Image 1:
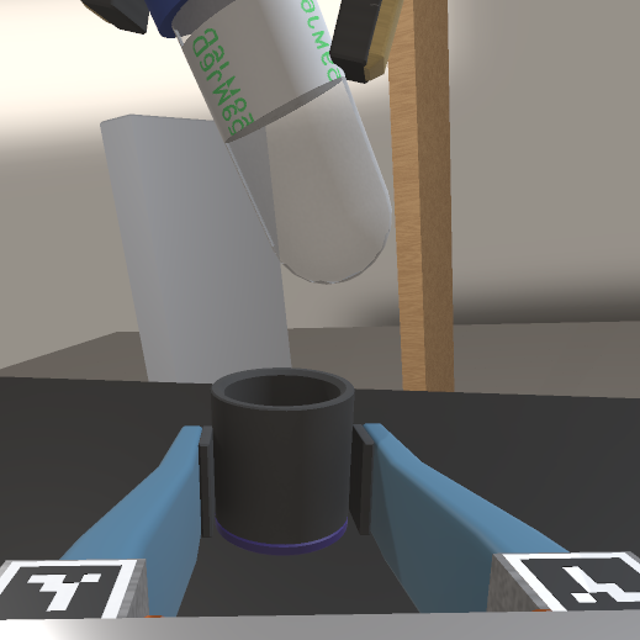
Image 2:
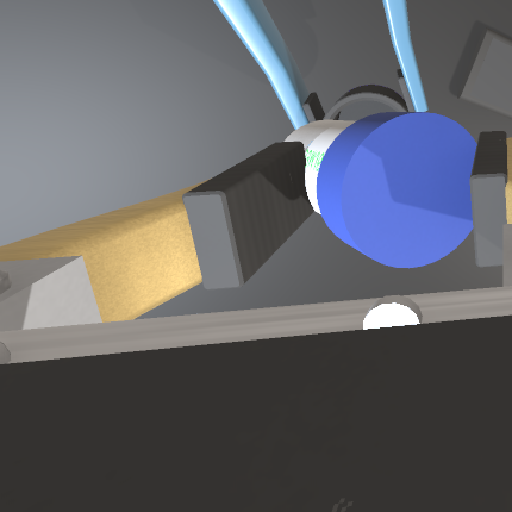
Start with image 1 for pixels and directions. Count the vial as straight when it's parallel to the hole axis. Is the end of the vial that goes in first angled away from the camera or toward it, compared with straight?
away
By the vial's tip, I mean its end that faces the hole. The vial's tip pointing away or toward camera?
away
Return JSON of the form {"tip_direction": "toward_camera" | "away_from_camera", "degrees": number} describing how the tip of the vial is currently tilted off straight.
{"tip_direction": "away_from_camera", "degrees": 2.8}
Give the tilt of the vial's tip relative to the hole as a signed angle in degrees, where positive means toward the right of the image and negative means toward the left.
+25.2°
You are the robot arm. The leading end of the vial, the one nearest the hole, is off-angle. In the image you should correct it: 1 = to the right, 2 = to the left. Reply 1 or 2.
2
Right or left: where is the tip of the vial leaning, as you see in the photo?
right
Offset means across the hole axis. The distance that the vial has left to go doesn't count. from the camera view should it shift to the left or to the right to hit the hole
to the left
